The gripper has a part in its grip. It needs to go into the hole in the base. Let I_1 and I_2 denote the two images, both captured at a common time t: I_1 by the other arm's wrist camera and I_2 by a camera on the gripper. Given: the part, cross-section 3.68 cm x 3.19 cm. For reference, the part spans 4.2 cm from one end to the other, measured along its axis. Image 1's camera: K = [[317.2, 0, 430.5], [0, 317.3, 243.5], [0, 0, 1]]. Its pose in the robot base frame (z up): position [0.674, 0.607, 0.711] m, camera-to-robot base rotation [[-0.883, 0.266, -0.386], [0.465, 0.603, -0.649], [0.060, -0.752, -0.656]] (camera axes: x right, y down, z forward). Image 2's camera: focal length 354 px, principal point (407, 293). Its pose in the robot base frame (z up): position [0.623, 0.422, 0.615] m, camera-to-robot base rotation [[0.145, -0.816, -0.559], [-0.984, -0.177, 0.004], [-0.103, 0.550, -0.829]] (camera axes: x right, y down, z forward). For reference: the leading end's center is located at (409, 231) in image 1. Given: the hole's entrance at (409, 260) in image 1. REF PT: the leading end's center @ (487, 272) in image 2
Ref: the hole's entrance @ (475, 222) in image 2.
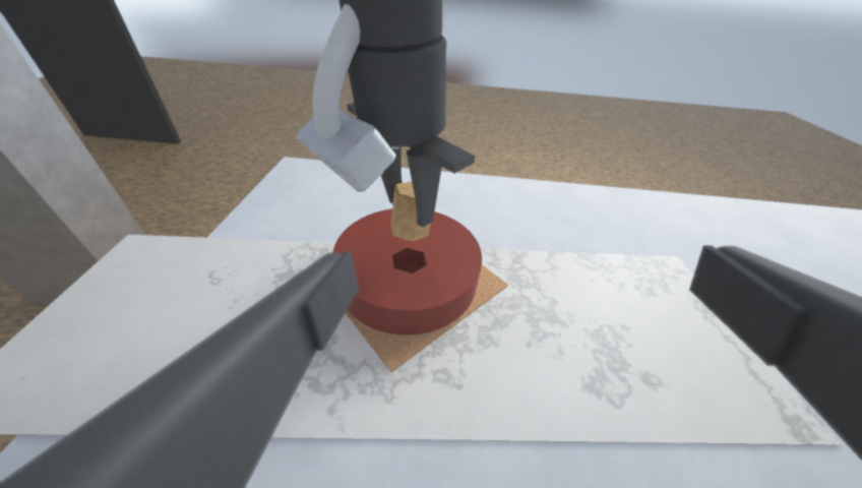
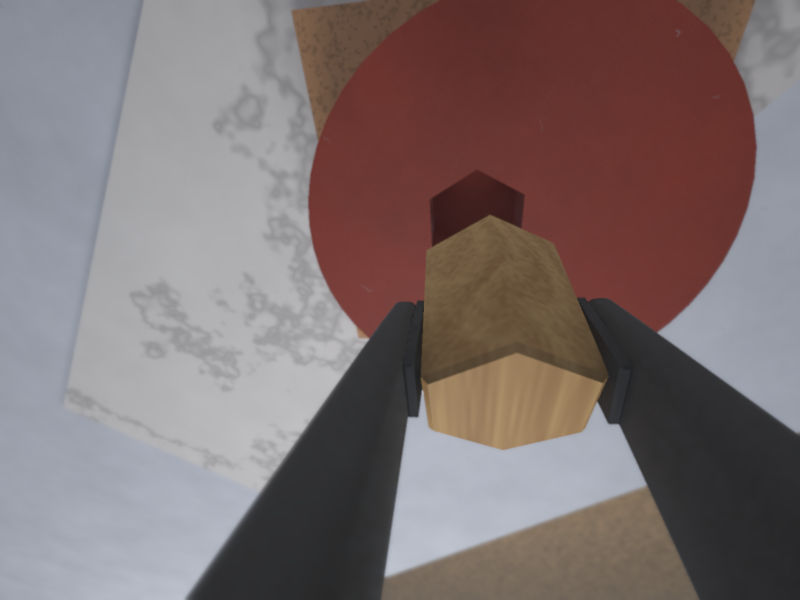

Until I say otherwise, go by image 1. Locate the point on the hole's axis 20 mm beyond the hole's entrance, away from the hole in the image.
(409, 244)

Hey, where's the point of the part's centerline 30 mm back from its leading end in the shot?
(413, 202)

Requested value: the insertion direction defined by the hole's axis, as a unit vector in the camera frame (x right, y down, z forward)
[-0.06, 0.75, 0.66]

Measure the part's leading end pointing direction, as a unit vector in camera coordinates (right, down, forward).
[-0.16, 0.82, 0.56]

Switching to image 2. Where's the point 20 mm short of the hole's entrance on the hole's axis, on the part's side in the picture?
(479, 246)

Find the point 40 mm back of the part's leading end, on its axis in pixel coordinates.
(507, 401)

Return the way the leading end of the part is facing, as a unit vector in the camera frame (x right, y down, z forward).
[0.07, -0.67, 0.74]

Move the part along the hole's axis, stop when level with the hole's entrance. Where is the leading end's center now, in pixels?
(478, 221)

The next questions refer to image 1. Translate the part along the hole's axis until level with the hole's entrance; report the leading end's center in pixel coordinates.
(408, 259)

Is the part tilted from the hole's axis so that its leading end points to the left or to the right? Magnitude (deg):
left, 6°

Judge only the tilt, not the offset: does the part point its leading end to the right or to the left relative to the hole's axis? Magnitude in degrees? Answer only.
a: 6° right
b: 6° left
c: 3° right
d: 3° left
b

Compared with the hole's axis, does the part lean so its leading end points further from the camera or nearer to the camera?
nearer

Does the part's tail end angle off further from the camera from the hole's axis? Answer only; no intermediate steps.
yes

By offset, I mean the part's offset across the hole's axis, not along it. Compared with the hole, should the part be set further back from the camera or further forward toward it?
Further forward
